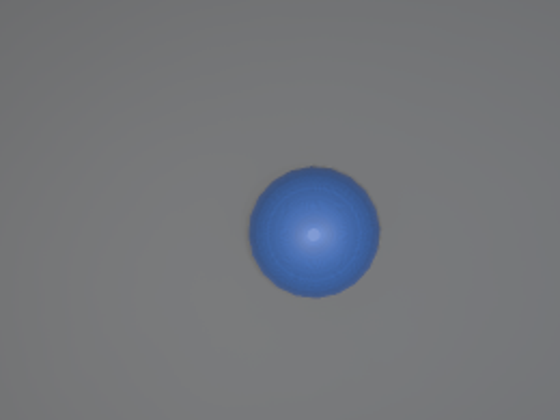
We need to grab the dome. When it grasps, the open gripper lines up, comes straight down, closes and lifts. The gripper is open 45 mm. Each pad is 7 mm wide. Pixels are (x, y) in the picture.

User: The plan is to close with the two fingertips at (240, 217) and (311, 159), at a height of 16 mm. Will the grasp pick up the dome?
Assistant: No
